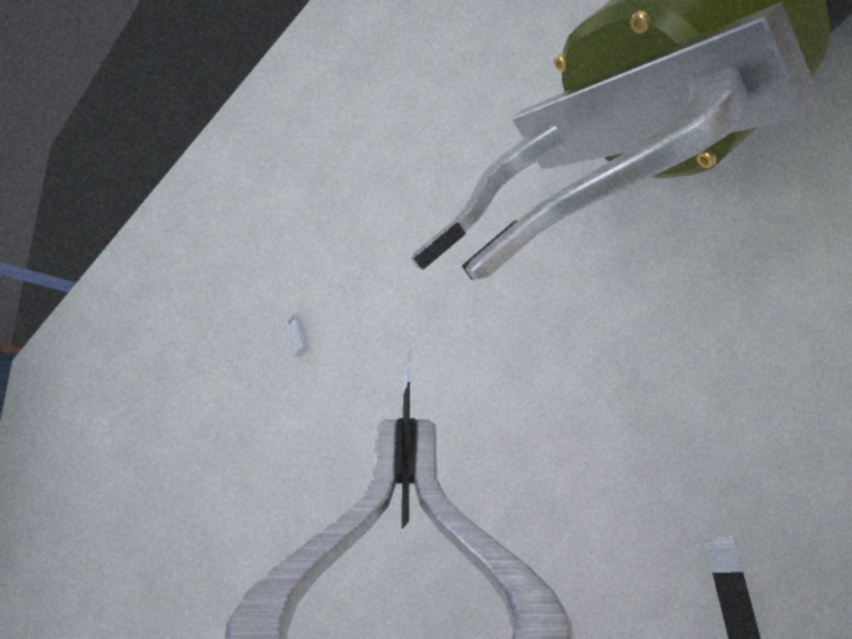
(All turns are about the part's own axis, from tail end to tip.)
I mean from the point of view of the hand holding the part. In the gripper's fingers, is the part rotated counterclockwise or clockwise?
clockwise
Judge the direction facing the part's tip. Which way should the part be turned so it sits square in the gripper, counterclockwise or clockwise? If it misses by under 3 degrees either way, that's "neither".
clockwise
